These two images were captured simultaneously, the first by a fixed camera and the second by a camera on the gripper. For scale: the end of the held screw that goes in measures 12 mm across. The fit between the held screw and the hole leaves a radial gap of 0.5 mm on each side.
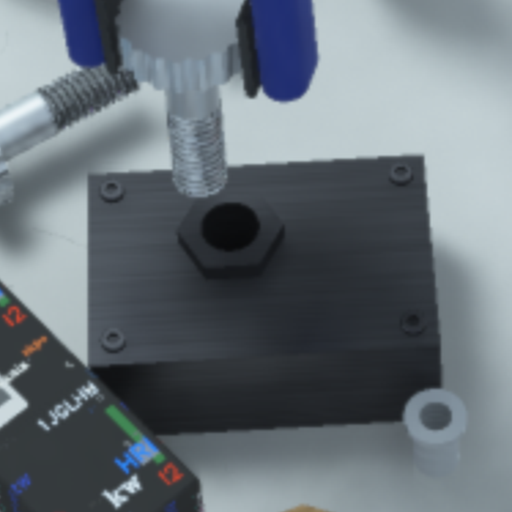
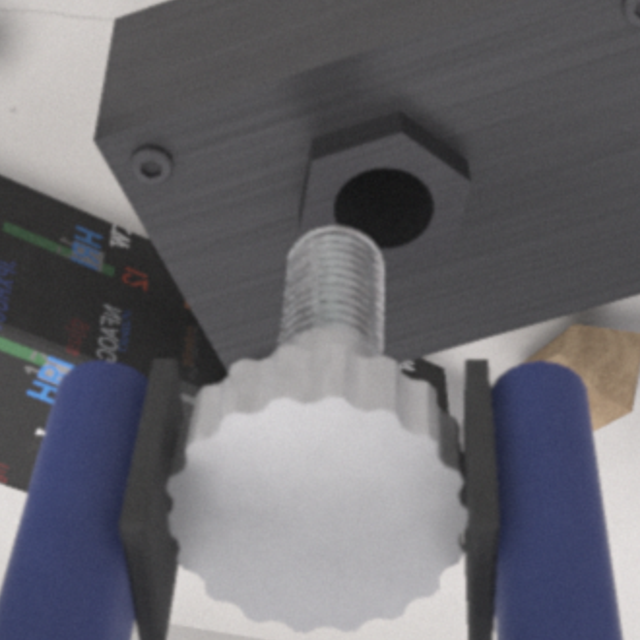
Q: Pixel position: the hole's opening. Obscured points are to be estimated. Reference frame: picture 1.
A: [230, 226]

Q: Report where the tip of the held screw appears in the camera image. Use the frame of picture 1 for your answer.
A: [200, 179]

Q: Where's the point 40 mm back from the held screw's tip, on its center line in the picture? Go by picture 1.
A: [187, 43]

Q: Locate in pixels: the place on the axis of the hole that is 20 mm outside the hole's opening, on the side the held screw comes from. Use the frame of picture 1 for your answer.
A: [224, 173]

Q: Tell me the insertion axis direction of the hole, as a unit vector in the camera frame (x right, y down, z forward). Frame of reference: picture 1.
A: [0.07, 0.65, 0.75]

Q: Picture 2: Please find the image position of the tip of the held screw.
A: [336, 267]

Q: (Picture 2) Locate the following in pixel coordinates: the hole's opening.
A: [383, 209]

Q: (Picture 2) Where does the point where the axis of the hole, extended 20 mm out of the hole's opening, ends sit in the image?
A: [390, 310]

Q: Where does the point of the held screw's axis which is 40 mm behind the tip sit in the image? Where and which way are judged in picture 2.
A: [321, 468]

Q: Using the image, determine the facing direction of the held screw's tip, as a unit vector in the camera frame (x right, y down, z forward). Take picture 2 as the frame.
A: [0.00, -0.57, 0.82]

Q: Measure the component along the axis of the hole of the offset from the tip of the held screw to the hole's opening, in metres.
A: 0.014 m

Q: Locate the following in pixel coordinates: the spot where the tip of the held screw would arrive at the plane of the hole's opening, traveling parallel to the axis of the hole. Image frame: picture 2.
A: [334, 200]

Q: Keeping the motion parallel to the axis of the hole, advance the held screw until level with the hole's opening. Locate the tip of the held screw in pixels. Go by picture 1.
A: [204, 214]

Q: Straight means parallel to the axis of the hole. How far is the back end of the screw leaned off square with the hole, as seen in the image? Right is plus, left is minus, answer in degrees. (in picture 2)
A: -3°

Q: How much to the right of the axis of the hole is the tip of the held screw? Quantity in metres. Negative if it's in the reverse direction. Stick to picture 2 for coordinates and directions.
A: -0.006

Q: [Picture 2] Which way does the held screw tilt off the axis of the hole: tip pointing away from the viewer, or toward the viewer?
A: away

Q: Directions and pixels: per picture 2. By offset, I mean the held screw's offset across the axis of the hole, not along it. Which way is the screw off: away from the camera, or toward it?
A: toward

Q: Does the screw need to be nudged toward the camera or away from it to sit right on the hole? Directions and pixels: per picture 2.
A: Away from it
